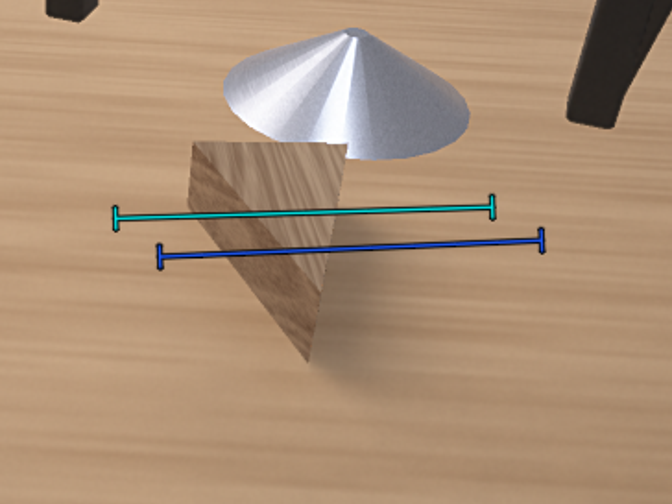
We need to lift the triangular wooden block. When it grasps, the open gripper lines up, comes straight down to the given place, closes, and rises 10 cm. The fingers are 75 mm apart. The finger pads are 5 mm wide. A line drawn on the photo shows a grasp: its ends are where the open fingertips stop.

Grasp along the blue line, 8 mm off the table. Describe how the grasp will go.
It's held firmly, and lifts cleanly.
